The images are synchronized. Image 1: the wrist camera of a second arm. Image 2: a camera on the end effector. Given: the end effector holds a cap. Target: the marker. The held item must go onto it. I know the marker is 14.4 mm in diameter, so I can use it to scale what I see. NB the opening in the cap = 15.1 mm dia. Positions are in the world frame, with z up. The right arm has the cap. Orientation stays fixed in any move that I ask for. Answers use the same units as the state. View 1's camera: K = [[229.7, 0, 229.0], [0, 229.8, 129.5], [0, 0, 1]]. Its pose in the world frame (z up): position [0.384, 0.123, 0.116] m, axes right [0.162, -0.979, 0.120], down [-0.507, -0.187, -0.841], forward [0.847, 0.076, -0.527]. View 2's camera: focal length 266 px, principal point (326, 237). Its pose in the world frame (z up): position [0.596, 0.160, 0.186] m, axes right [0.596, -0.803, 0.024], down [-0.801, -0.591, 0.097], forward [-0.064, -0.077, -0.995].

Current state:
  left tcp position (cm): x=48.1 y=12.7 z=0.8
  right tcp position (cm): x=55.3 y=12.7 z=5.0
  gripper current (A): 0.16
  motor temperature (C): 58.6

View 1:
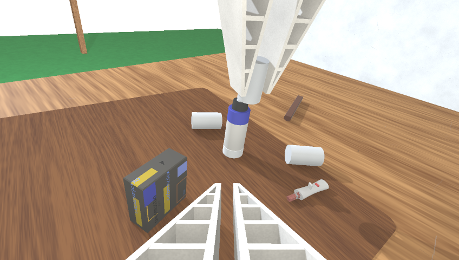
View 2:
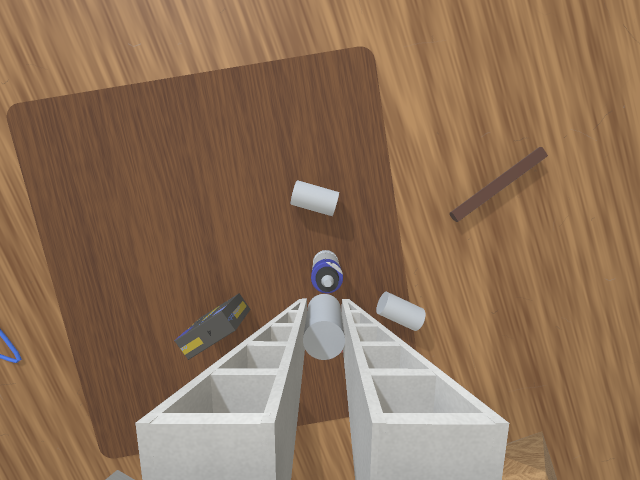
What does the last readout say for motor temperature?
58.6 C
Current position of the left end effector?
x=48.1 y=12.7 z=0.8
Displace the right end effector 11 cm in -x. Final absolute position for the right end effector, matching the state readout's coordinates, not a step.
x=44.3 y=12.7 z=5.0
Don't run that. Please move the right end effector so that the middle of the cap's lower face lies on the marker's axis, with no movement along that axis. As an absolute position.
x=56.5 y=13.4 z=5.0
